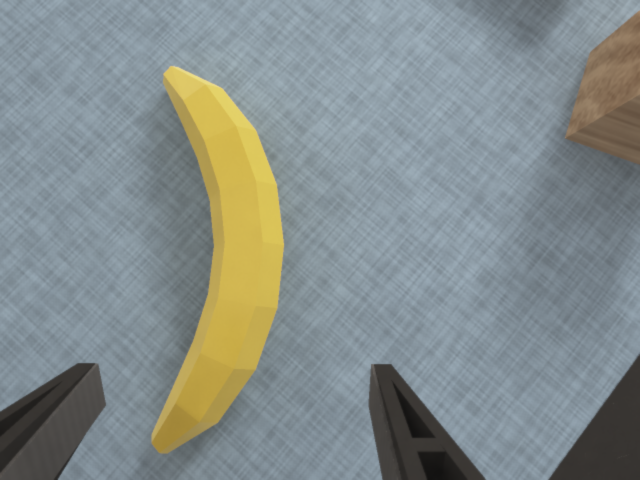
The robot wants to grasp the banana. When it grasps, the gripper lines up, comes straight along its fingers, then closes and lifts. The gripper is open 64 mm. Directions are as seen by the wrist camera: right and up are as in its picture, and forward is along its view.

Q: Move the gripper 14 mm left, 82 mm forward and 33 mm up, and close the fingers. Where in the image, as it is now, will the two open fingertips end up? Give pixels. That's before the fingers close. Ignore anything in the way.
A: (172, 242) and (315, 244)

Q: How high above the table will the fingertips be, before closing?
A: 11 mm

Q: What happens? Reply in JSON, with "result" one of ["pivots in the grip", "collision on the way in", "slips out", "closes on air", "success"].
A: {"result": "success"}

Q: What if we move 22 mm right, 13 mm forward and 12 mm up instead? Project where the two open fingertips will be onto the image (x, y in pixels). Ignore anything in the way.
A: (210, 323) and (443, 324)
